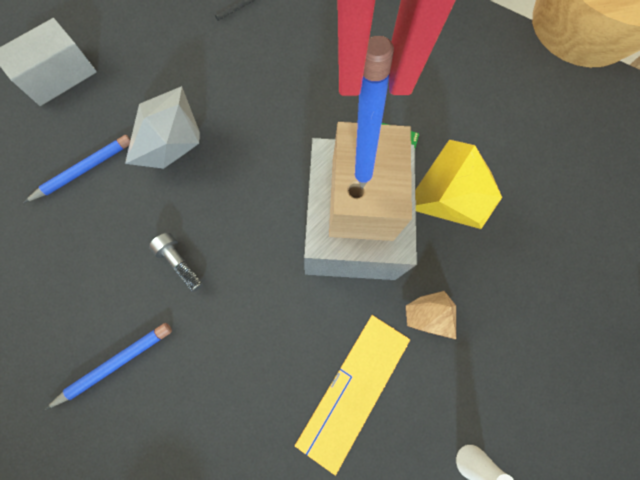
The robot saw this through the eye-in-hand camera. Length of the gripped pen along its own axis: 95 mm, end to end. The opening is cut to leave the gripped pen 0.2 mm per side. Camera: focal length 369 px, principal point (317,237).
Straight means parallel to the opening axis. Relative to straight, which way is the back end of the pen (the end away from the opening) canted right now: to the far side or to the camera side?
Camera side
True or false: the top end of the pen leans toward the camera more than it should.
True
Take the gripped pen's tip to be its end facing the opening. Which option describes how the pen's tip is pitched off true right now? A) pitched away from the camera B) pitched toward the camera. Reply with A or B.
A
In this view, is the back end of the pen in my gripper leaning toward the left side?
Yes
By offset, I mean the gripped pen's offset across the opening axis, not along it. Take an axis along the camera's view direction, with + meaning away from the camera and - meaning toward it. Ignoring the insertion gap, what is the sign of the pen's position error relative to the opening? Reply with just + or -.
-
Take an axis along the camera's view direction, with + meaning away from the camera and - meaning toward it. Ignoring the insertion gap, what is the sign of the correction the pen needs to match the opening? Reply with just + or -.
+
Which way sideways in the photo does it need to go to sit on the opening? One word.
left
